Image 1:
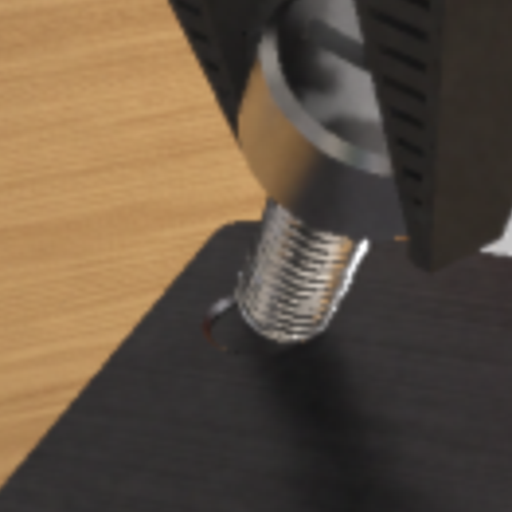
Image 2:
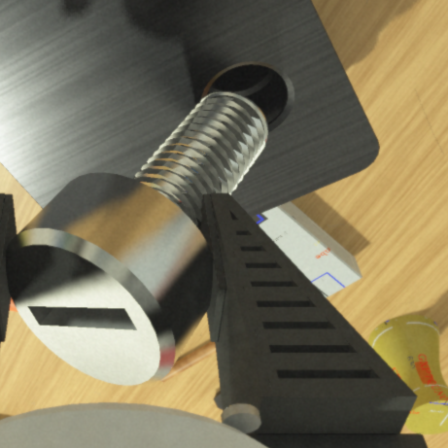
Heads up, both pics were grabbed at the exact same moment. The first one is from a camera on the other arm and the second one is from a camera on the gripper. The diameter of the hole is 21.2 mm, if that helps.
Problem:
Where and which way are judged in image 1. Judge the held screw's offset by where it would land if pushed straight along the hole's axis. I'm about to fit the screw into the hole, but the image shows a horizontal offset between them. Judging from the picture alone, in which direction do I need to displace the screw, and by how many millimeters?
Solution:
Left, 5.0 mm.

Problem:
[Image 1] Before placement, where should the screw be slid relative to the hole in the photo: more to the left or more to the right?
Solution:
It should be slid more to the left.

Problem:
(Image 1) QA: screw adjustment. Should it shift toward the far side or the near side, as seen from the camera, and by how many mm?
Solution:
Far side, 1.7 mm

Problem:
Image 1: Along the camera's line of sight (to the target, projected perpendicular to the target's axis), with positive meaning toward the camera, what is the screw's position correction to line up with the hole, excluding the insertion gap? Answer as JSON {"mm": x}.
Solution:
{"mm": -1.7}

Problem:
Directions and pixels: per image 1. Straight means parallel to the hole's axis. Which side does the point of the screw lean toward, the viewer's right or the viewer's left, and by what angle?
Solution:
The viewer's left, 16°

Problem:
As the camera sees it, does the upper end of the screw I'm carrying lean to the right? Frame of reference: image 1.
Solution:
Yes

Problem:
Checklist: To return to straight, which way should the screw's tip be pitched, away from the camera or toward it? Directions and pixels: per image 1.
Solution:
The tip should be pitched 27° toward the camera.
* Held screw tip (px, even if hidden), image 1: (283, 302)
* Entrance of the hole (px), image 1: (260, 321)
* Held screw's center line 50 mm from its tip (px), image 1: (347, 151)
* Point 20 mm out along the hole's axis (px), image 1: (248, 235)
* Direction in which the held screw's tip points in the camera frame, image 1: [-0.37, 0.39, 0.84]
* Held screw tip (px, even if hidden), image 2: (233, 123)
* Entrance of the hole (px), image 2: (247, 101)
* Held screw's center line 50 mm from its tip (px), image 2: (135, 245)
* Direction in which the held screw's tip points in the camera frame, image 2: [0.52, -0.52, 0.68]
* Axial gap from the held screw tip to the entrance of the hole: 4.9 mm
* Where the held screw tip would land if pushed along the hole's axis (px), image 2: (230, 112)
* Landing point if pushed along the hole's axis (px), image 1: (285, 322)

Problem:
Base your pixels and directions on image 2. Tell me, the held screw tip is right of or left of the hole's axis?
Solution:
Left
